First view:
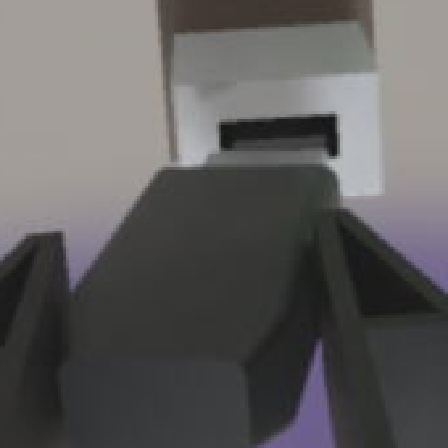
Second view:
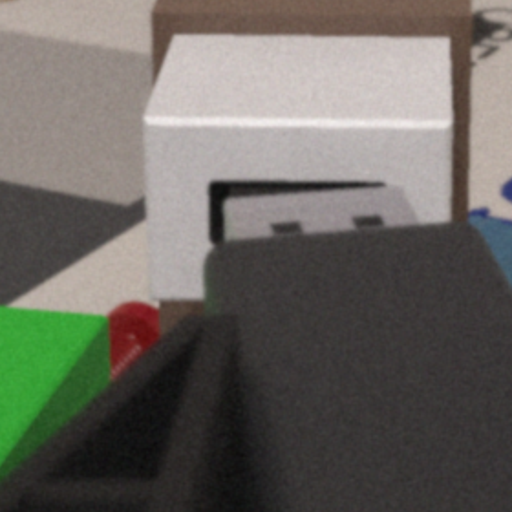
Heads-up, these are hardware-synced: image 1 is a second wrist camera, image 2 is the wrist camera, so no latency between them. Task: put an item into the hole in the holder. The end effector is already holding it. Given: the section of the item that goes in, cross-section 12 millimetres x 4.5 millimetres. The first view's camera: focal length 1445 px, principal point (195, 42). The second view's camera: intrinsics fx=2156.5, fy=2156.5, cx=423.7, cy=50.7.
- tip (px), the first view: (269, 171)
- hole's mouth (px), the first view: (279, 139)
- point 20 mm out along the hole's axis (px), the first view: (291, 212)
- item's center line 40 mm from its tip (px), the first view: (183, 349)
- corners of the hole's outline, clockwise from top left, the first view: (217, 121), (338, 112), (340, 158), (220, 166)
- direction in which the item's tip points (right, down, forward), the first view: [0.21, -0.24, 0.95]
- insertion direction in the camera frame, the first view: [0.00, -0.26, 0.97]
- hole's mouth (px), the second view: (298, 213)
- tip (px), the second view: (314, 221)
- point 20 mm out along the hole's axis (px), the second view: (279, 338)
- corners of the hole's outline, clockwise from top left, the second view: (207, 179), (388, 181), (387, 247), (208, 245)
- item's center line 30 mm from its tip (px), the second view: (401, 443)
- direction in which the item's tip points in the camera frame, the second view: [-0.20, -0.32, 0.92]
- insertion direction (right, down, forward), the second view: [0.00, -0.30, 0.95]
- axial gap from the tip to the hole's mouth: 5.1 mm
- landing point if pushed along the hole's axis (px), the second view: (317, 193)
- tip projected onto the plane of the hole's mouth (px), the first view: (266, 154)

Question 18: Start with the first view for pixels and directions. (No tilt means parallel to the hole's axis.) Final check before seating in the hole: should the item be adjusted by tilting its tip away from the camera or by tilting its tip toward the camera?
It should be adjusted by tilting its tip 3° toward the camera.

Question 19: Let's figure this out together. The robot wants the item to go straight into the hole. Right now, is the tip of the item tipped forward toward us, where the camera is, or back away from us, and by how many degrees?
Back away from us, 3 degrees.

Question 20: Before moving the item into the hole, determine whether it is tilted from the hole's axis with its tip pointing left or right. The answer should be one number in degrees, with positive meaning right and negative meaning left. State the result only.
12

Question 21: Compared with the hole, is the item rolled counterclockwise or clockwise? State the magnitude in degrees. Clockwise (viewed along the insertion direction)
counterclockwise, 1°

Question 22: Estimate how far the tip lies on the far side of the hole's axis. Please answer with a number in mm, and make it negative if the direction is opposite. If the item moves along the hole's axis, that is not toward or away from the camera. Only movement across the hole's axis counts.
1.4

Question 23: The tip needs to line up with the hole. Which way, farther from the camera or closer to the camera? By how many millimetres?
closer, 1.4 mm
